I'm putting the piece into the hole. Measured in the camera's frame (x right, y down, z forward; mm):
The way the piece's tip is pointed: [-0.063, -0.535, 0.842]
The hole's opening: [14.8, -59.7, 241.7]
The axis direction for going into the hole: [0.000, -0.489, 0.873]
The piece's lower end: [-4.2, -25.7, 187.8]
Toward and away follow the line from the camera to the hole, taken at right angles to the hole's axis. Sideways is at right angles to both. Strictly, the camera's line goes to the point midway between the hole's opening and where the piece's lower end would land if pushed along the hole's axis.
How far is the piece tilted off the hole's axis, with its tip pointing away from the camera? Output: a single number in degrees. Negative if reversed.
-3
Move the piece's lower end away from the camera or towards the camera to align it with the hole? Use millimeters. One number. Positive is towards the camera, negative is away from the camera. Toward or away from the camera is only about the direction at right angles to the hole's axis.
2
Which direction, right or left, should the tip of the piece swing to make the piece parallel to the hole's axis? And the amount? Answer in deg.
3 degrees right
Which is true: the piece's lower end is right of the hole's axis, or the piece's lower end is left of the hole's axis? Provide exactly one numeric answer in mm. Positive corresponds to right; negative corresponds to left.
-19
